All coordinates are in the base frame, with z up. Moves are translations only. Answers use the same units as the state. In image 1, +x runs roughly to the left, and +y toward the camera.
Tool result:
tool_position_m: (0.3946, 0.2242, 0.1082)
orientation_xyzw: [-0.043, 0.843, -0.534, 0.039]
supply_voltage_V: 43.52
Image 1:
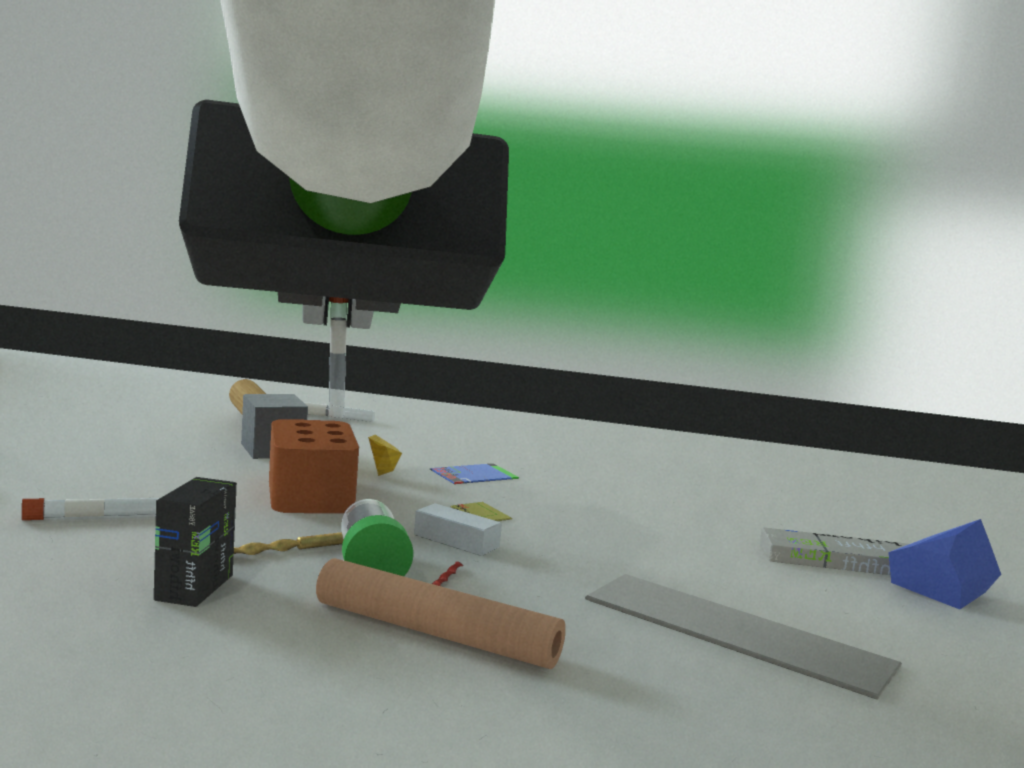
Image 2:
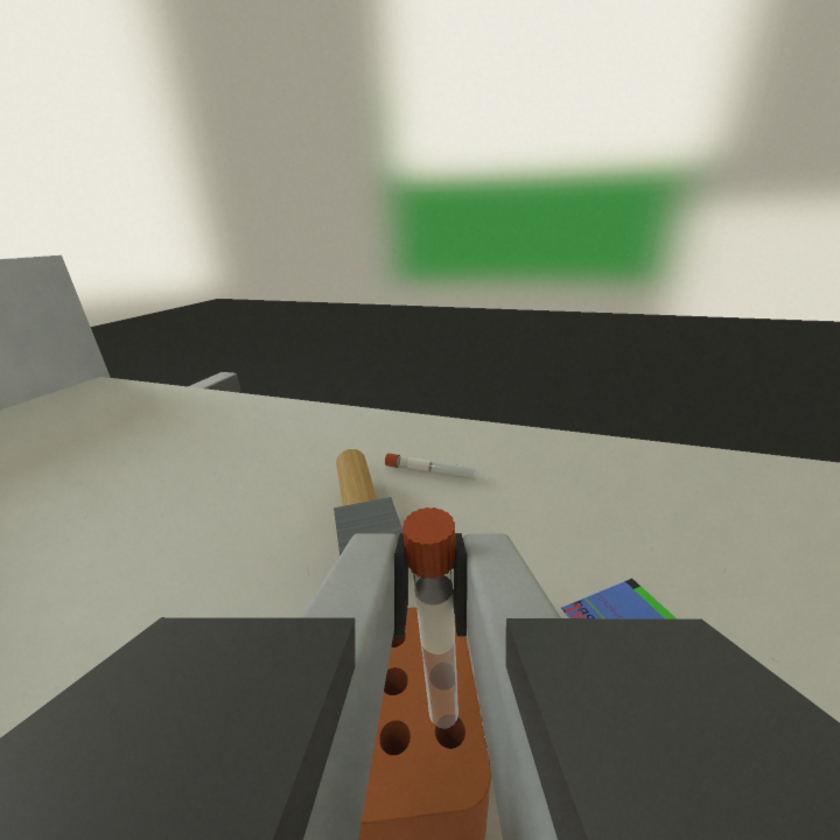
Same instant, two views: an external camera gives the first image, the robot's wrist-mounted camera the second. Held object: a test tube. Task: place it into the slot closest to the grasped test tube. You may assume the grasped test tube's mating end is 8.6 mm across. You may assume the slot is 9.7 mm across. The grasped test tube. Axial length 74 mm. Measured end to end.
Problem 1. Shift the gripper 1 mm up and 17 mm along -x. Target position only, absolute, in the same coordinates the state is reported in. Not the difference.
(0.3776, 0.2242, 0.1092)
